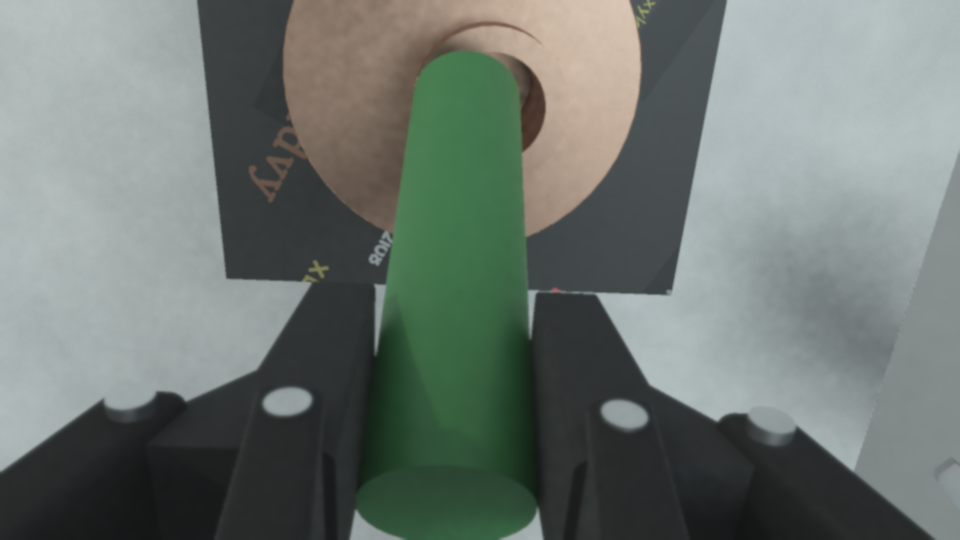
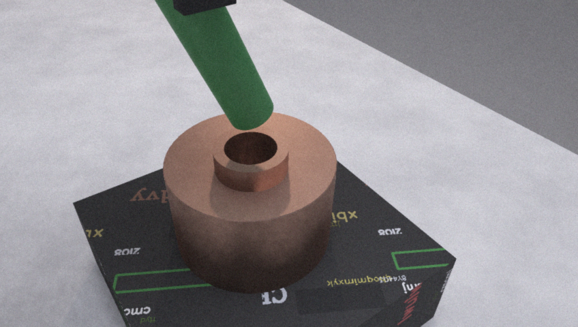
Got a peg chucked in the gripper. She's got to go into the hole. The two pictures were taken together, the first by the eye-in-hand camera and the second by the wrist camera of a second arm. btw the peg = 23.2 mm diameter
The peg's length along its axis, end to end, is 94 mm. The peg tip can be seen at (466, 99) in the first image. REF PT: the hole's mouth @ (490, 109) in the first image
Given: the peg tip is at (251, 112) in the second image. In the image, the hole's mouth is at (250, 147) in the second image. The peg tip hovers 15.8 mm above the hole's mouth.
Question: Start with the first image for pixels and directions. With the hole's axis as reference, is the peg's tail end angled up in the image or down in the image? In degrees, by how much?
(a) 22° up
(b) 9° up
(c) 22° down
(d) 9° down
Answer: c
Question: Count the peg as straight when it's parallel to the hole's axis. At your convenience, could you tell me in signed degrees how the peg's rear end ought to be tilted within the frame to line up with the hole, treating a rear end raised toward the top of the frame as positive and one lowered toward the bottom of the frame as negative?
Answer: +22°
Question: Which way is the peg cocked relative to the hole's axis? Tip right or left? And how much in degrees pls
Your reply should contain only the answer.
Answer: right, 2°
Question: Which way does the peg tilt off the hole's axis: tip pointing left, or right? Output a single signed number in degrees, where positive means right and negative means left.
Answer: 2
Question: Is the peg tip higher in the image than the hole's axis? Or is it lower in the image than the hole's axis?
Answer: higher
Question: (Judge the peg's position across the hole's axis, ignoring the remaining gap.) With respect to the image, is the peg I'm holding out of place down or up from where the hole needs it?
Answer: up
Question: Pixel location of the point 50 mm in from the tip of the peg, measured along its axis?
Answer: (458, 263)
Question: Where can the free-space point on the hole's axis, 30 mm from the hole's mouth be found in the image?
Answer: (497, 138)
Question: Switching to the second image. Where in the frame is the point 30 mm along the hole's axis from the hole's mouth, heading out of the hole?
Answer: (248, 96)
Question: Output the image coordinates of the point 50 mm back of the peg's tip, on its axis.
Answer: (207, 31)
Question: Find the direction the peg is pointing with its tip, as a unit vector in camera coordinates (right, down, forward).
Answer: [0.32, 0.59, 0.75]
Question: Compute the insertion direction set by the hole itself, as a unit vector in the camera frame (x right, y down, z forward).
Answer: [-0.01, 0.77, 0.64]
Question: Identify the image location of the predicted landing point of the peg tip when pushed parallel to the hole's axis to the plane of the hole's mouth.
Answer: (252, 137)
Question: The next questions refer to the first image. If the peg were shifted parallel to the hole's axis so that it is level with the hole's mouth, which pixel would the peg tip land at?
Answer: (465, 87)
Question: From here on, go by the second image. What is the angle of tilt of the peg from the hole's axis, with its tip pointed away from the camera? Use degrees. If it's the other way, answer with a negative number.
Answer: 11
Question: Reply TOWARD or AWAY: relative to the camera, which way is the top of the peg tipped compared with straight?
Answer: TOWARD
